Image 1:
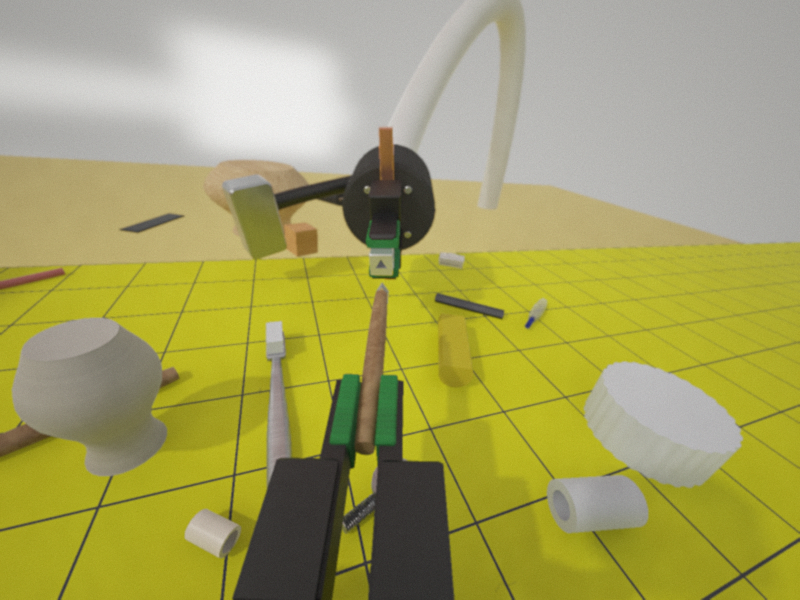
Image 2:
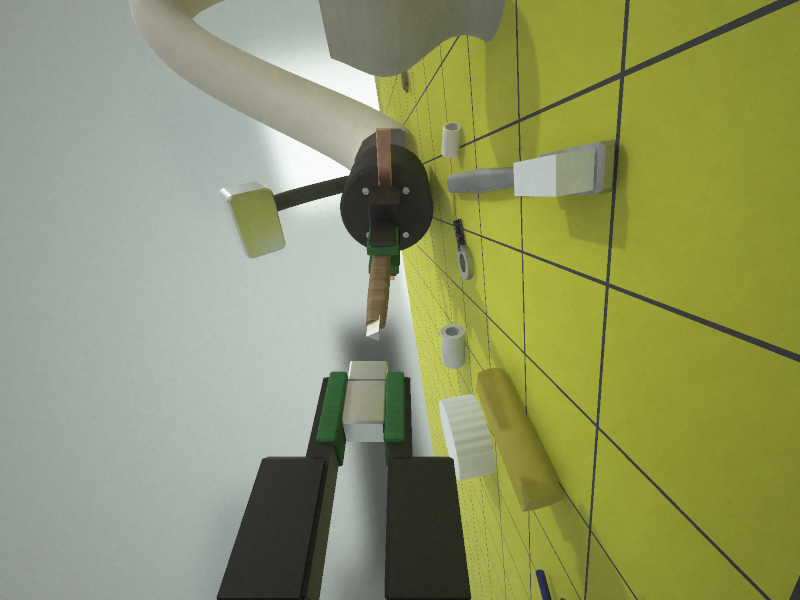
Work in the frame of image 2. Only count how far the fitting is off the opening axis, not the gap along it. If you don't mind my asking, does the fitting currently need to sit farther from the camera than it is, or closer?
closer
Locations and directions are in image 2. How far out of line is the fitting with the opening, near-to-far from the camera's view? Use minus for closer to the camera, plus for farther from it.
+2 mm
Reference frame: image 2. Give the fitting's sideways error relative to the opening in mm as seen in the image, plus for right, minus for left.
+1 mm
